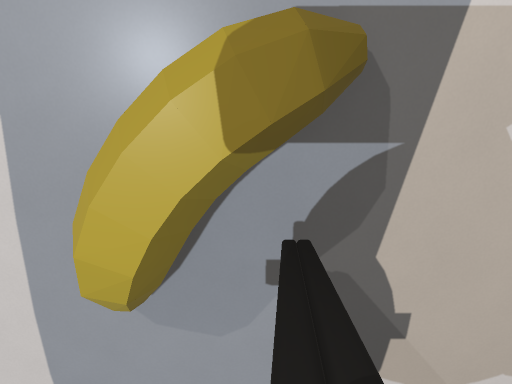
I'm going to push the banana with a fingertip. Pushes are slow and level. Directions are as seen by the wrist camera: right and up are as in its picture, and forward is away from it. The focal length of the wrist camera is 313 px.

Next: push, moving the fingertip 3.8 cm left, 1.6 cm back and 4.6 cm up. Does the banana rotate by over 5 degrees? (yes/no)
yes
